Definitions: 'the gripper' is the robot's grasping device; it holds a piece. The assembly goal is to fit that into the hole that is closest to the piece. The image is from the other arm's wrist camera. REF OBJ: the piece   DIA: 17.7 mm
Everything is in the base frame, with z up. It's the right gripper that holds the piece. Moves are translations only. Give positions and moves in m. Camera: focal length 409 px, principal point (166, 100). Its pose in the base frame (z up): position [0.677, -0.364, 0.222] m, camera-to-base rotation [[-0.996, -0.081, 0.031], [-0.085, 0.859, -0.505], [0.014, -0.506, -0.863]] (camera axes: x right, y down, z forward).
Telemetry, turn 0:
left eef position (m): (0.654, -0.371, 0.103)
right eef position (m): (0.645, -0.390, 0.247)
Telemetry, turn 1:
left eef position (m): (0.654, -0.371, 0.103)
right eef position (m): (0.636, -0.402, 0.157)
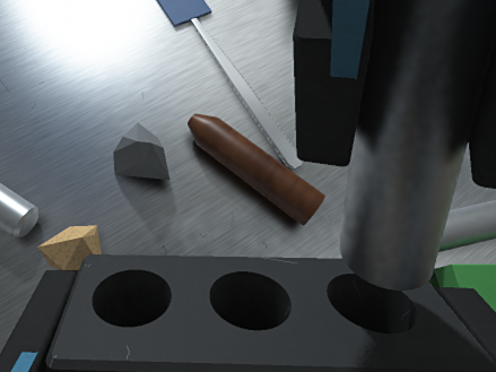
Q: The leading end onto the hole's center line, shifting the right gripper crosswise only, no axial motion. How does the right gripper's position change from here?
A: (0.000, -0.001, -0.001)
